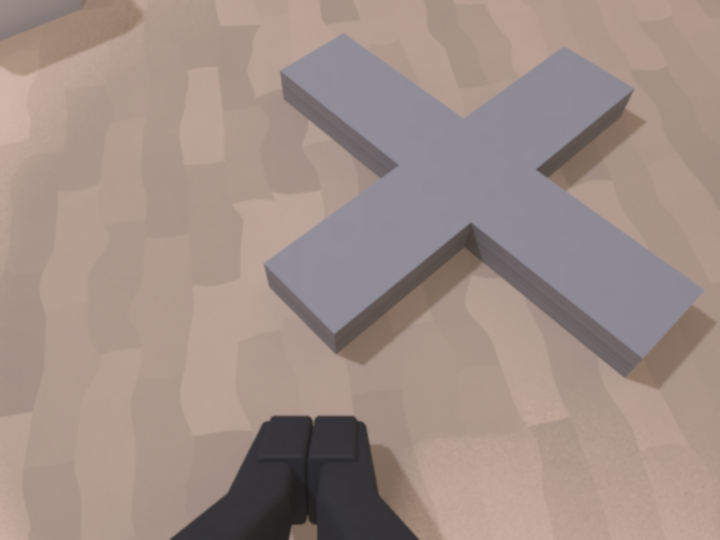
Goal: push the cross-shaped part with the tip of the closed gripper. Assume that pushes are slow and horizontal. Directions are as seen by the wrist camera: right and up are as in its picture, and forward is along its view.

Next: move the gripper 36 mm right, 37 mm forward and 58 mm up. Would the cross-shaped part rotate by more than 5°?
Yes.
